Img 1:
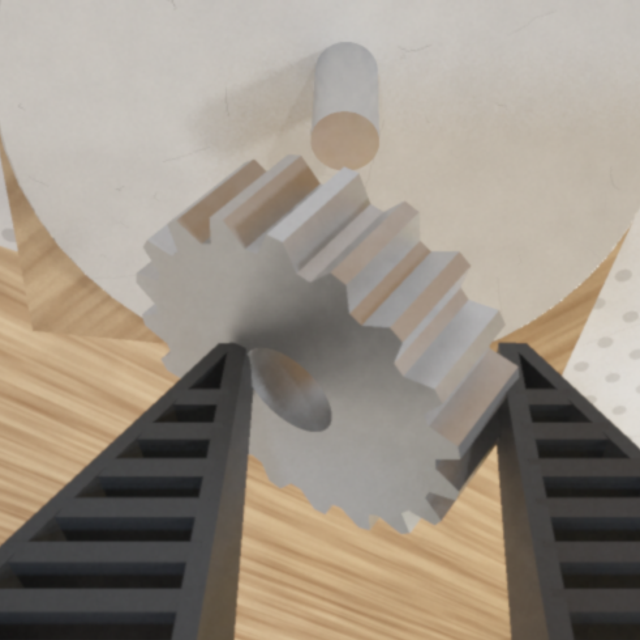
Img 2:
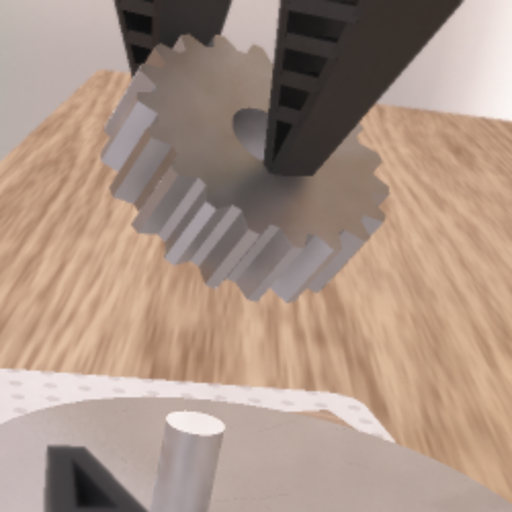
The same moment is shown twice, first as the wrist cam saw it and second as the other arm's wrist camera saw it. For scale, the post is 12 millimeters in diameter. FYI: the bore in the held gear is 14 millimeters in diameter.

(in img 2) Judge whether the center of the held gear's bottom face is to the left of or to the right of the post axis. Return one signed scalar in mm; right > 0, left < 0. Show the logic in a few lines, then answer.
Leading end at (224, 193), post at (195, 422)
Gap along the axis ≈ 46.5 mm
Pushed straight on, it lands at (183, 420)
Its miss has a component of 12.4 px left
Scale that way ≈ 4.95 px/mm
Offset = 12.4 / 4.95 = 2.5 mm
=> -2.5
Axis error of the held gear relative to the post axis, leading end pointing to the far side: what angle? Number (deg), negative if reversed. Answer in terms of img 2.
+27
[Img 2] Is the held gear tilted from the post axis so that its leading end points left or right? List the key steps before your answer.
Leading end at (224, 193)
10 mm back along its center line: (253, 154)
If it were straight, that would be at (234, 138)
The difference has a component of 21.3 px right
At about 5.57 px/mm, that's 21.3 / 5.57 = 3.8 mm
Its rear end leans asin(3.8 / 10) = 22° that way, so its leading end points left
=> Left
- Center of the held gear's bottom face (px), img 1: (351, 324)
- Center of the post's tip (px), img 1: (345, 142)
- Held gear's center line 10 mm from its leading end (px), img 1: (308, 369)
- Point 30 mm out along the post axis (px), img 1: (342, 255)
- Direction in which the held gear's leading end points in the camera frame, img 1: [0.56, -0.63, 0.54]
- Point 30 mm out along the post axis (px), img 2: (222, 280)
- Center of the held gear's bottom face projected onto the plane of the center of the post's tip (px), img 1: (354, 132)
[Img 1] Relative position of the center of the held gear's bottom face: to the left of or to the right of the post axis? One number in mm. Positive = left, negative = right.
-1.5
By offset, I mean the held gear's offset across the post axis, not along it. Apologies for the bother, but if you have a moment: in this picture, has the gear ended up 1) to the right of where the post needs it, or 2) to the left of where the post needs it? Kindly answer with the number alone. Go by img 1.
1
